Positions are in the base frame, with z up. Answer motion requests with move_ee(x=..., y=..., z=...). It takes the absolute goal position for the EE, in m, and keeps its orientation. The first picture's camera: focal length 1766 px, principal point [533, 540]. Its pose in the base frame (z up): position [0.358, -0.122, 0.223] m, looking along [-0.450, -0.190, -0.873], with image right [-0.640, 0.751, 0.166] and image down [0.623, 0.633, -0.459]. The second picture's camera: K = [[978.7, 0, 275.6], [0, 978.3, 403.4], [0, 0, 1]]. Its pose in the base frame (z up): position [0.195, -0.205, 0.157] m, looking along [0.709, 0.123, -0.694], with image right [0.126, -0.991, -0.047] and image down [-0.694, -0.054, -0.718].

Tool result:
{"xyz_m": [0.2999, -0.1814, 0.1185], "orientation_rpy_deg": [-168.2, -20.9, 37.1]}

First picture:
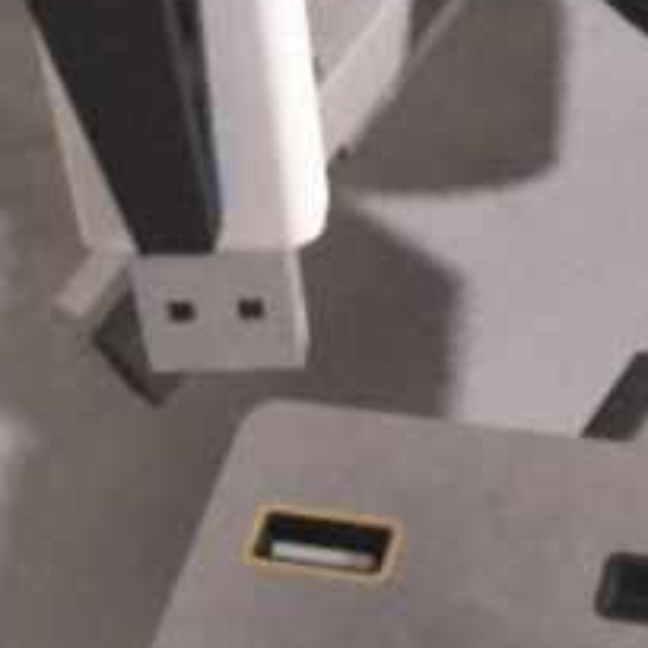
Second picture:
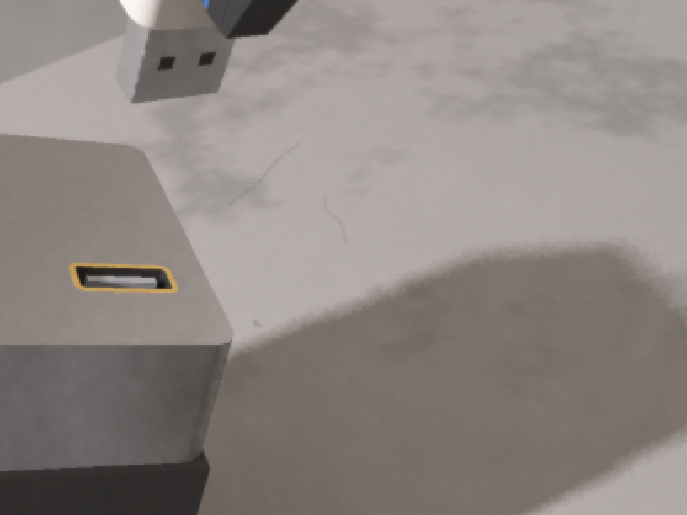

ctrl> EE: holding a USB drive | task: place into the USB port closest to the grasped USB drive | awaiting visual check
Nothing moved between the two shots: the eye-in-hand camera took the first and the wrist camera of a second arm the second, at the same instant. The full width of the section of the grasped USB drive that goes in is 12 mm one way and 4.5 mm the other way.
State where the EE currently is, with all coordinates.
[0.2999, -0.1814, 0.1185]
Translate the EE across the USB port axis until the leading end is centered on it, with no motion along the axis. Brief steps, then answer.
Now at [0.2999, -0.1814, 0.1185]
Move by [-0.0001, 0.0008, 0.0003]
x: 0.2999 - 0.0001 = 0.2998
y: -0.1814 + 0.0008 = -0.1806
z: 0.1185 + 0.0003 = 0.1188
Final answer: move_ee(x=0.2998, y=-0.1806, z=0.1188)
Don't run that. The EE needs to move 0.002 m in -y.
move_ee(x=0.2999, y=-0.1834, z=0.1185)
